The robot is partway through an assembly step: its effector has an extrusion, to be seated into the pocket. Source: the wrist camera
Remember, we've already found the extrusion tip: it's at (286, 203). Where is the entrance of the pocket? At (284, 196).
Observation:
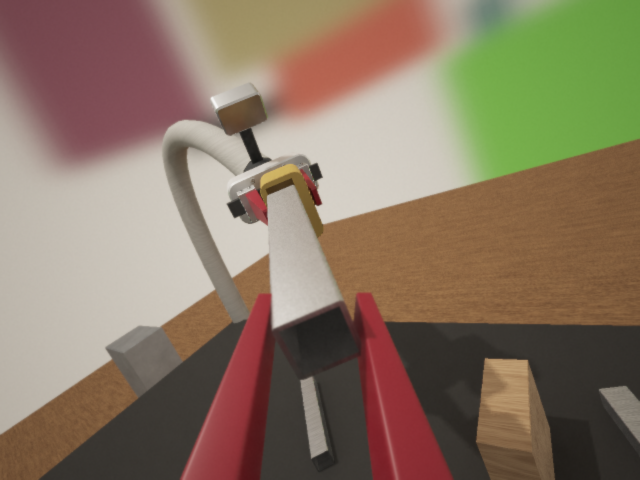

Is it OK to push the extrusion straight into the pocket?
Yes. It's lined up and straight, so slide it straight in.
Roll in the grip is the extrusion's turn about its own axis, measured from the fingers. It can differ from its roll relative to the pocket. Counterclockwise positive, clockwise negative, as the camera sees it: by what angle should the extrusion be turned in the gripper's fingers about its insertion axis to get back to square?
-21°
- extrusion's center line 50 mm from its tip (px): (292, 229)
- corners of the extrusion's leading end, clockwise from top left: (266, 196), (294, 184), (305, 210), (278, 222)
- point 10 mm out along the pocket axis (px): (285, 199)
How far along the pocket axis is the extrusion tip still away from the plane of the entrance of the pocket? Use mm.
Hard to tell from nearly end-on: probably 10 to 34 mm. A look from the side would help.
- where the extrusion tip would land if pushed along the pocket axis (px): (284, 196)
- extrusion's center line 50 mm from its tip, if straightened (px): (292, 229)
